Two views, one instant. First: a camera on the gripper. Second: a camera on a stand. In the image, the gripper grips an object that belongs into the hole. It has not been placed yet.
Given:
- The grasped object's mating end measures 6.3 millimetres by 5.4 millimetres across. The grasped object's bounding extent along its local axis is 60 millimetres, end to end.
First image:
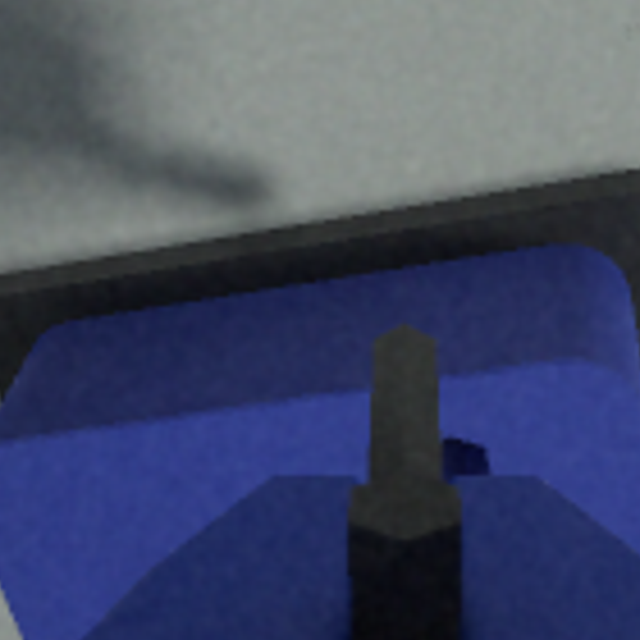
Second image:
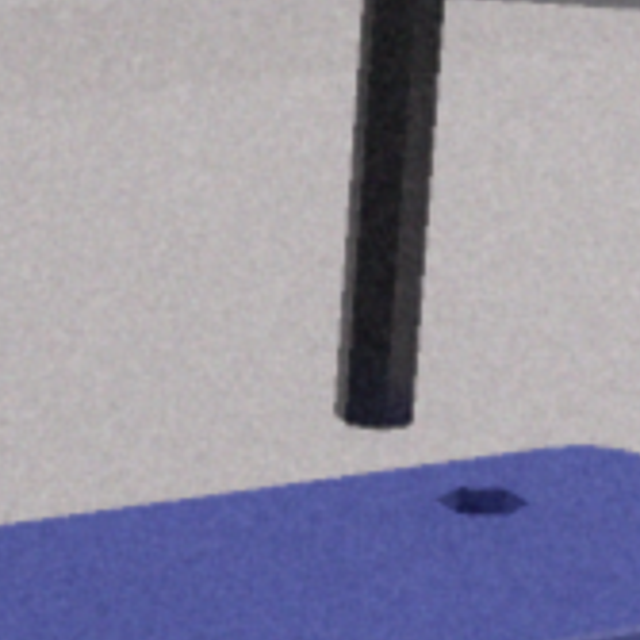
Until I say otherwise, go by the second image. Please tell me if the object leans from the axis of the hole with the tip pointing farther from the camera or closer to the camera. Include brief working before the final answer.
Tip at (372, 423)
20 mm back along its center line: (392, 161)
If it were straight, that would be at (378, 165)
The difference has a component of 6.2 px farther from the camera
At about 2.98 px/mm, that's 6.2 / 2.98 = 2.1 mm
Its tail end leans asin(2.1 / 20) = 6° that way, so its tip points closer to the camera
Final answer: closer
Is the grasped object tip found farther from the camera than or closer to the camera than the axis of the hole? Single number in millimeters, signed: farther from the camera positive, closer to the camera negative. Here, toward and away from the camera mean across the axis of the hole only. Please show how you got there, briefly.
The second image: tip at (372, 423), hole at (482, 501)
The first image: tip at (404, 353), hole at (456, 466)
Let g be the gap along the axis, d the offset away from the second image's camera, and s the offset to the right in the second image
s ≈ -8.4 mm
In the second image it looks 5.6 mm out along the axis: 0.95 g + 0.32 d + 0.01 s = 5.6
In the first image it looks -9.5 mm out along the axis: 0.58 g - 0.79 d + 0.2 s = -9.5
Solving: g = 2.1 mm, d = 11.5 mm
Final answer: 11.5
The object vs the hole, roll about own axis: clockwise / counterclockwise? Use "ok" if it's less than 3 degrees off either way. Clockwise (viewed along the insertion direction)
clockwise
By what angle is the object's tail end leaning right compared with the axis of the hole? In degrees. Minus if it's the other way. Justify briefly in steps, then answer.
Tip at (372, 423)
20 mm back along its center line: (392, 161)
If it were straight, that would be at (378, 165)
The difference has a component of 12.5 px right
At about 13.5 px/mm, that's 12.5 / 13.5 = 0.9 mm
Its tail end leans asin(0.9 / 20) = 3° that way, so its tip points left
Final answer: 3
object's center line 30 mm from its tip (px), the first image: (404, 544)
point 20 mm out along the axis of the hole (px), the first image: (445, 609)
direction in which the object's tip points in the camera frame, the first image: [0.00, -0.39, 0.92]
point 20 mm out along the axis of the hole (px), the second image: (492, 234)
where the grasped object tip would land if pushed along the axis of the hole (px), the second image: (372, 449)
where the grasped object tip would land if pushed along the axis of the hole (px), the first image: (406, 341)
